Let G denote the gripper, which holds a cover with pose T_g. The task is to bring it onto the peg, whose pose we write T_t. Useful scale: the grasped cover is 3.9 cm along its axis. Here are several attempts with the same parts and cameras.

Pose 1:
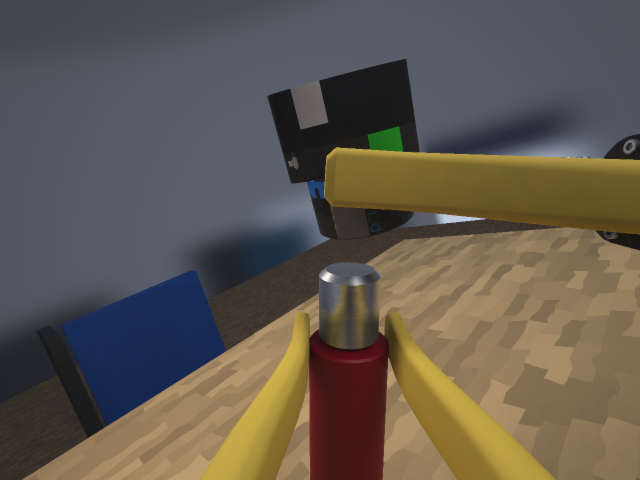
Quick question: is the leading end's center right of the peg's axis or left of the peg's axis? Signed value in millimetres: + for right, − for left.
4
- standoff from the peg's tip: 15 mm

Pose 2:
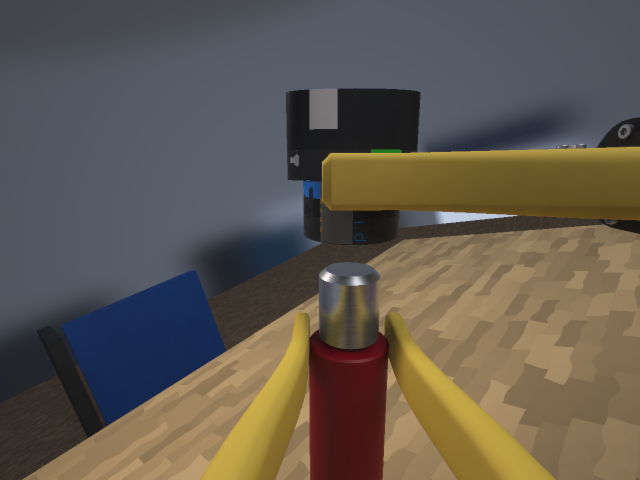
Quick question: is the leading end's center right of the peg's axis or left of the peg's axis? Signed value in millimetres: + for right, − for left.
0
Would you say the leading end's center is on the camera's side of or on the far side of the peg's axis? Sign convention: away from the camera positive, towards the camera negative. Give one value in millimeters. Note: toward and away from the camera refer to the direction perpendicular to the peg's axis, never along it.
0
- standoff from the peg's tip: 11 mm

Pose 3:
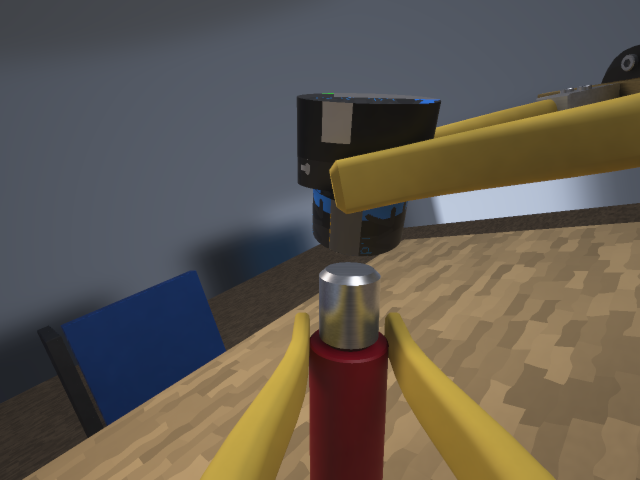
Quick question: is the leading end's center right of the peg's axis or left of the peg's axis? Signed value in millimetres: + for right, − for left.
2
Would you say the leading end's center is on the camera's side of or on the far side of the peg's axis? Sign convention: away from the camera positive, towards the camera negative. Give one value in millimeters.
6
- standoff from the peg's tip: 10 mm

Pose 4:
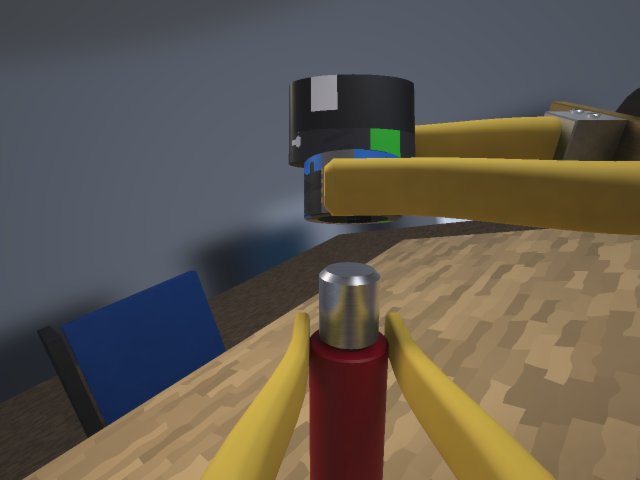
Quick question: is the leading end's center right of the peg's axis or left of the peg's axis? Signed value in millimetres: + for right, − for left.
0
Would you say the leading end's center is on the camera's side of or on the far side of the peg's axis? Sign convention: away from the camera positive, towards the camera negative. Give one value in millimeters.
-2
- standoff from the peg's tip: 15 mm

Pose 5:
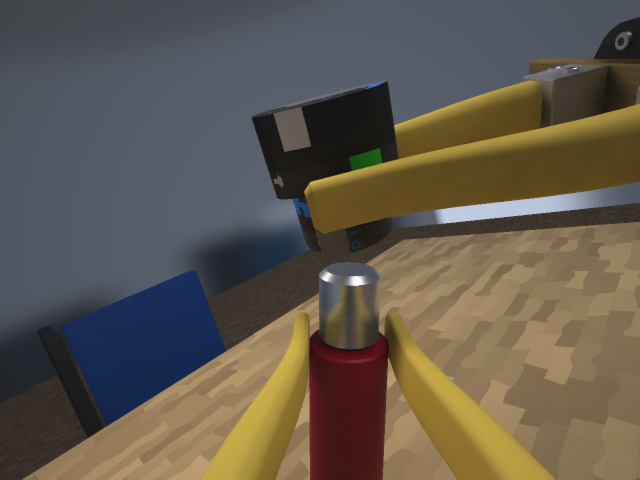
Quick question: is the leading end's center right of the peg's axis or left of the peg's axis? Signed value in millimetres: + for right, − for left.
-1
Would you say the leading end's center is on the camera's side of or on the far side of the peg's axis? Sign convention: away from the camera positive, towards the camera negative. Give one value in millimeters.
5
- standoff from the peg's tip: 11 mm

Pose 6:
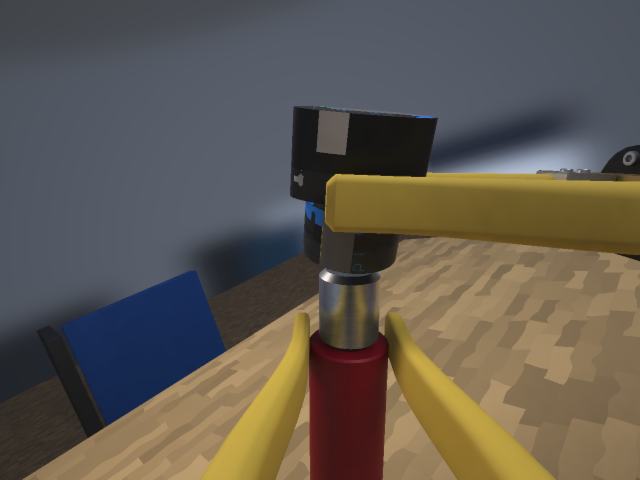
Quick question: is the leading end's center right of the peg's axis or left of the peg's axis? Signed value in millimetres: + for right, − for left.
0
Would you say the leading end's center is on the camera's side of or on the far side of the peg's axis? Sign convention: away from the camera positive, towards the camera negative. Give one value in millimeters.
0
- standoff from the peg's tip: 6 mm

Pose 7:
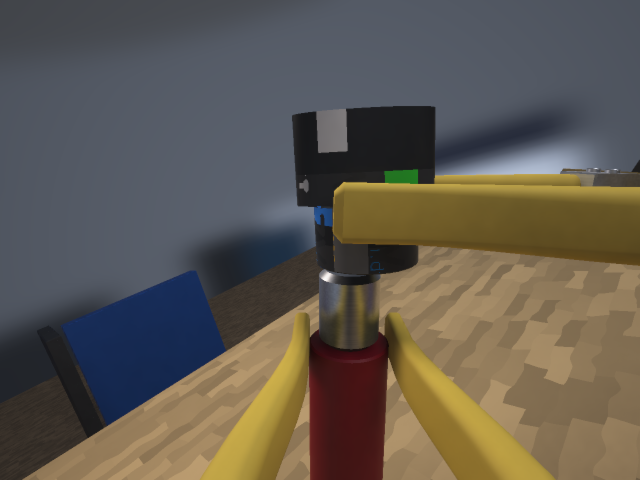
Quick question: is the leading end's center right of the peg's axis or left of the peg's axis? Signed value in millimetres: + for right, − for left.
5
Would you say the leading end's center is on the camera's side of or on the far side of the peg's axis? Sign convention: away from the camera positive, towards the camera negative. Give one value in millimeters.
-8
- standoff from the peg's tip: 5 mm

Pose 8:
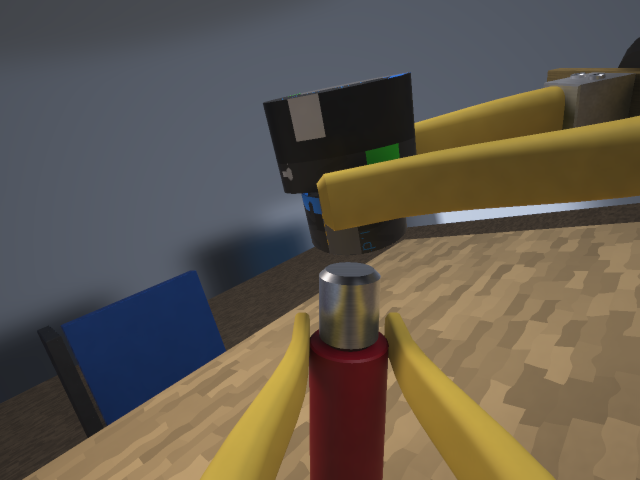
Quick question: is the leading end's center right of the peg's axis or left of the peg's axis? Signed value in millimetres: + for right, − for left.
2
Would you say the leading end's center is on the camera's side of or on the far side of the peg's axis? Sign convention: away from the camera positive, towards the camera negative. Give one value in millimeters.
-1
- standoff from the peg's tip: 12 mm
